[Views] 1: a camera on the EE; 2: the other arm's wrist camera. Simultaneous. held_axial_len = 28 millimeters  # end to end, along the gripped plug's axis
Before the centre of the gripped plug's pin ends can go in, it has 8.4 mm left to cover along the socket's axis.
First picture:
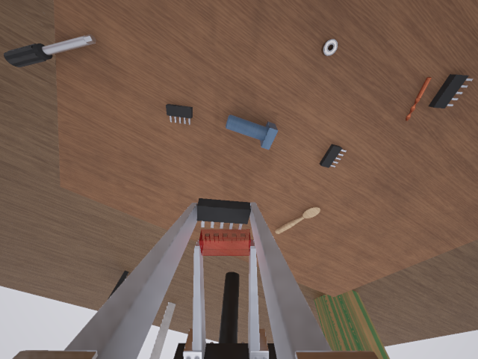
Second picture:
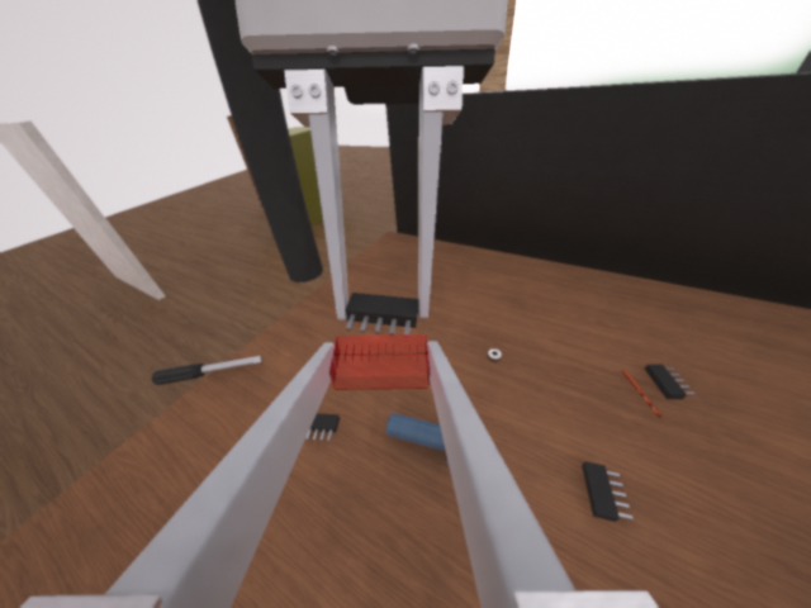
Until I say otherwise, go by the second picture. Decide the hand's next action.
Swing the gripped plug's tail end 8.1° left, pivoting on its leading end. Move the gripped plug 2.9 mm right and 1.4 mm towards the camera. Then push it straight in.

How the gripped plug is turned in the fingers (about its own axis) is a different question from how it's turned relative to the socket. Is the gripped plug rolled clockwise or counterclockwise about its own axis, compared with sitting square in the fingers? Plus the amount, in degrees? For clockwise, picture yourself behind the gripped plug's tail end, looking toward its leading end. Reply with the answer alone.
counterclockwise, 1.8°
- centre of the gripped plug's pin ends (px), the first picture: x=221, y=227
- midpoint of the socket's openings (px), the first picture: x=225, y=234
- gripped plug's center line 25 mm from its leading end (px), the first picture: x=224, y=206
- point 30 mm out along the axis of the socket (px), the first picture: x=223, y=210
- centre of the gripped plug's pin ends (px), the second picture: x=377, y=333
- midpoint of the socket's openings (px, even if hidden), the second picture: x=381, y=343
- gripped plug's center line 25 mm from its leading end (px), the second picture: x=384, y=303
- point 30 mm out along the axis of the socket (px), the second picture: x=383, y=305
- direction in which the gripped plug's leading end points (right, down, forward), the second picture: [-0.14, 0.63, -0.76]
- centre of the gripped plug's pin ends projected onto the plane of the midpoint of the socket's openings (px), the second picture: x=376, y=344
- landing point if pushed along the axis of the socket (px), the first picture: x=221, y=233
